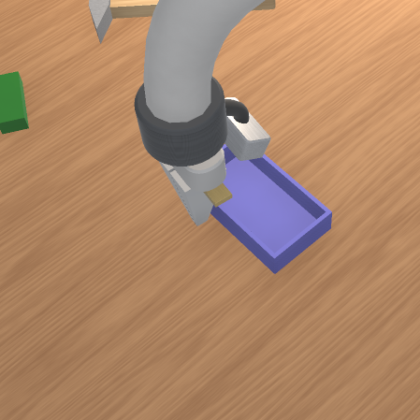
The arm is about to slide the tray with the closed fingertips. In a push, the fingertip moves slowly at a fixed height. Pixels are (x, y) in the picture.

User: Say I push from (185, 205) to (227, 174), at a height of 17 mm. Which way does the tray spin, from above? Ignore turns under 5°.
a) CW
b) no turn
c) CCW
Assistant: a
